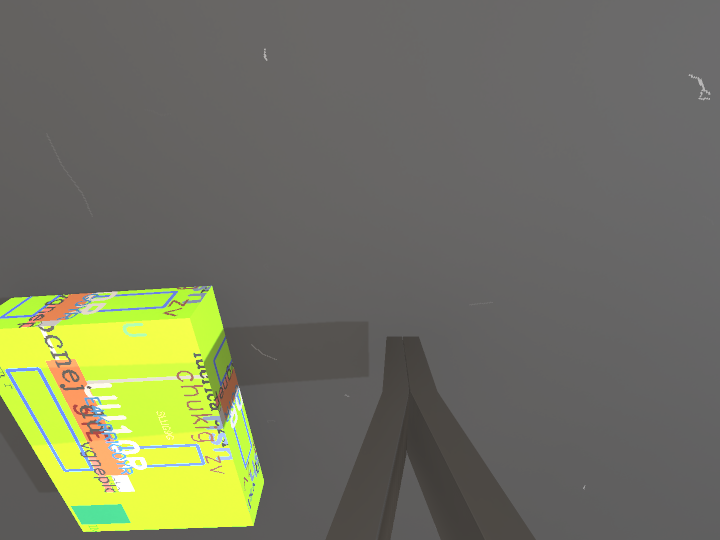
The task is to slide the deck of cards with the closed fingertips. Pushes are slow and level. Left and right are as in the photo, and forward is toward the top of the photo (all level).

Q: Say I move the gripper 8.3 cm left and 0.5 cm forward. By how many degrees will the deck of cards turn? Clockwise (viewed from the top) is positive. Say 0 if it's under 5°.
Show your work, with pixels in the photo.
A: The push goes from [401, 366] to [126, 351].
In the photo, it goes mostly left.
The center of mass is at [141, 420].
The push's line passes above the center of mass.
Pushing left, above the center of mass, turns it counterclockwise.
Answer: -27

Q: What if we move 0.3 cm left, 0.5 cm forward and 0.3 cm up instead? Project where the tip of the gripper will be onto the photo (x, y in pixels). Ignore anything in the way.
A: [393, 358]

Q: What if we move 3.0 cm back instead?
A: [397, 436]

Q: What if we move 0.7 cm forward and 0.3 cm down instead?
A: [401, 341]

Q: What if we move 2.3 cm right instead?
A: [477, 367]

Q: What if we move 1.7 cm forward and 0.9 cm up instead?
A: [407, 338]
